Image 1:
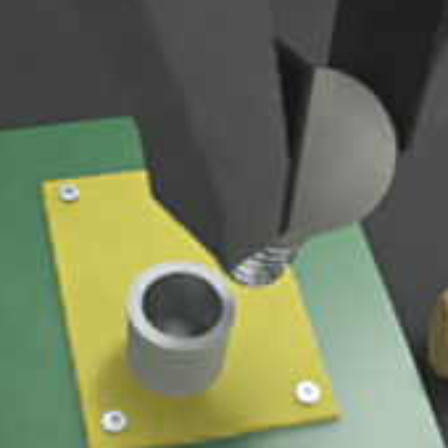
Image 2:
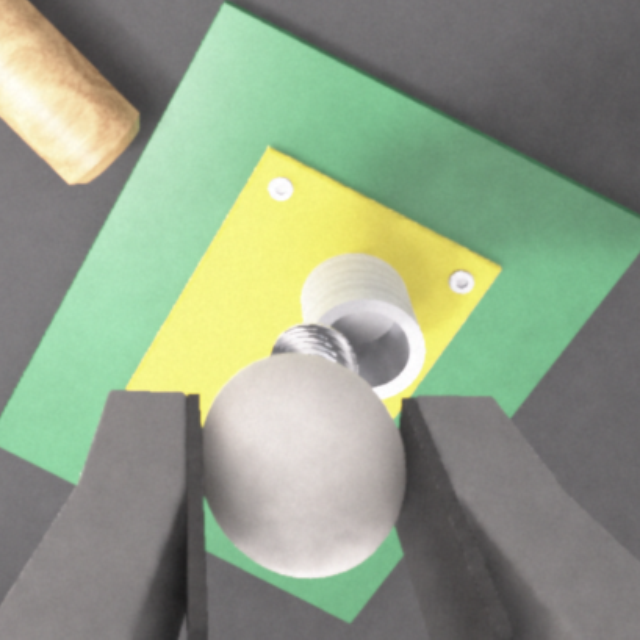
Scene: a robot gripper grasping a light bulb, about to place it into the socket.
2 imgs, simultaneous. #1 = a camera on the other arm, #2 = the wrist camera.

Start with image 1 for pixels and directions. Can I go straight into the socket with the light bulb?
Not yet. Tilt the light bulb's back end 13° left, pivoting on its leading end. Move the light bulb 10.3 mm left and 4.0 mm closer to the camera. Then push it straight in.
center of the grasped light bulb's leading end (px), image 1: (247, 257)
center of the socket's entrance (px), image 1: (182, 304)
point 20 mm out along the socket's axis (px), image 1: (190, 235)
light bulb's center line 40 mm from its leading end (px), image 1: (338, 107)
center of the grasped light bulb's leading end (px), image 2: (313, 362)
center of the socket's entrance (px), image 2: (365, 350)
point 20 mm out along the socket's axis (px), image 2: (382, 427)
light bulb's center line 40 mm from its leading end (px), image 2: (293, 506)
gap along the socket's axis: 11.7 mm
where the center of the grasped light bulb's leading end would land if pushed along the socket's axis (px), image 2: (308, 322)
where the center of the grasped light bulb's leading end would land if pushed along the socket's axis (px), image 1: (239, 296)
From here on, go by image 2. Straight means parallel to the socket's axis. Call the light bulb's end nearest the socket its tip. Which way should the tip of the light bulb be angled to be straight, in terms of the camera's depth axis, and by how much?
Toward the camera, 12°
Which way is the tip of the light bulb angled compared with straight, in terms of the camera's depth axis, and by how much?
Away from the camera, 12°
